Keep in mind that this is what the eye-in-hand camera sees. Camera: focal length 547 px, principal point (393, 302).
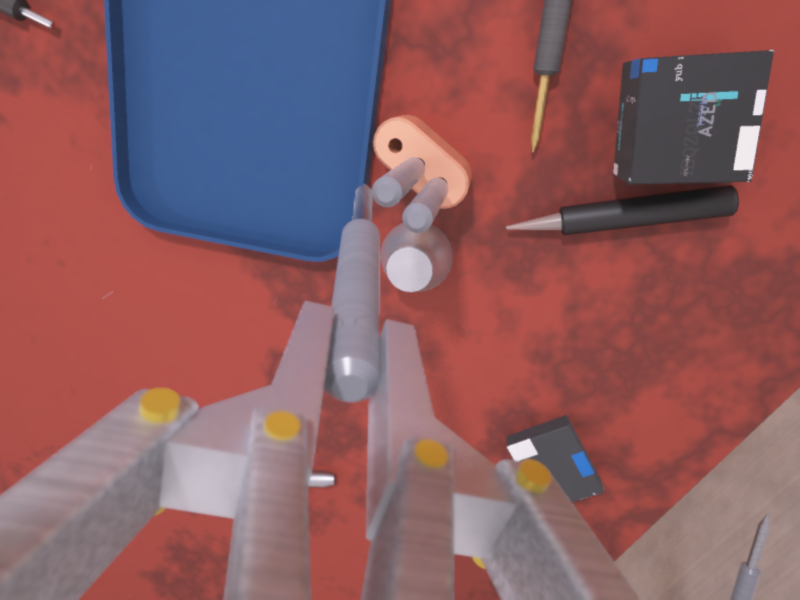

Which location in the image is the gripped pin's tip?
(364, 184)

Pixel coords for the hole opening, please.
(395, 145)

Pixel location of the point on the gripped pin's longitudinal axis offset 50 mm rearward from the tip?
(359, 255)

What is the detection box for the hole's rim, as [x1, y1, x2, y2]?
[388, 138, 402, 153]

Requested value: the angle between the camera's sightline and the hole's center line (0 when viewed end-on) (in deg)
12°

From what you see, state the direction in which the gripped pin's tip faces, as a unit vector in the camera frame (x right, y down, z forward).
[-0.02, -0.53, 0.85]

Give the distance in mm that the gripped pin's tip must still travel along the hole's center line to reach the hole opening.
Unclear from nearly end-on: roughly 55 to 81 mm. A side view would settle it.

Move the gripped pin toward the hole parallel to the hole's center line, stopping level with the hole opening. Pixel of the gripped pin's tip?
(403, 158)

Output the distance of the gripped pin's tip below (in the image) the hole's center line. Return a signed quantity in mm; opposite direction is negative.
6

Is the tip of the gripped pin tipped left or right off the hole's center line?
Left

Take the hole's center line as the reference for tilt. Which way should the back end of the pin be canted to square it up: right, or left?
It should be canted left.

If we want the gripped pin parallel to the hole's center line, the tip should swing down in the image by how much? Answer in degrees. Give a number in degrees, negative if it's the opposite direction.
11
